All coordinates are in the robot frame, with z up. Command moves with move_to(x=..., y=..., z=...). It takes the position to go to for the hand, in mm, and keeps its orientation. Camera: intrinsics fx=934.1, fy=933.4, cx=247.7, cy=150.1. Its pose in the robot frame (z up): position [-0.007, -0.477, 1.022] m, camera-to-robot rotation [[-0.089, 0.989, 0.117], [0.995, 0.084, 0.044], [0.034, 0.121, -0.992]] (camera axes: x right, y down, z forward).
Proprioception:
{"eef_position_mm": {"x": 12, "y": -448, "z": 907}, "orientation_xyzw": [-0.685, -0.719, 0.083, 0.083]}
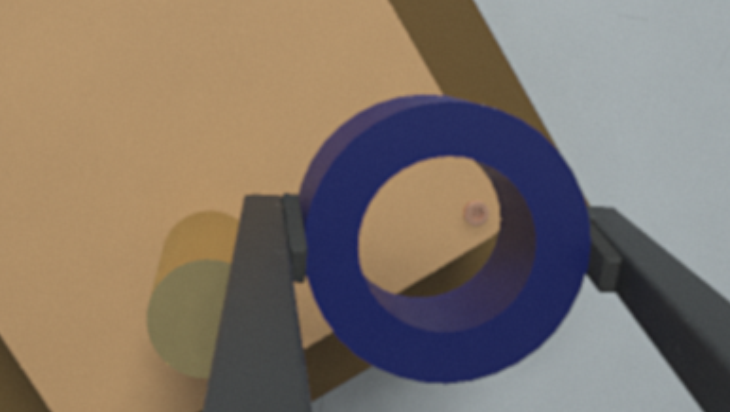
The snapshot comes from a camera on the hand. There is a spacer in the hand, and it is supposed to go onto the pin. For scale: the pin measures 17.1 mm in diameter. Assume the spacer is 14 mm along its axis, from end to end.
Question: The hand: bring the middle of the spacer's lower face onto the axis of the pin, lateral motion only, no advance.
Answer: move_to(x=30, y=-474, z=907)
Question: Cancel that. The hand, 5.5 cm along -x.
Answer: move_to(x=-43, y=-448, z=907)
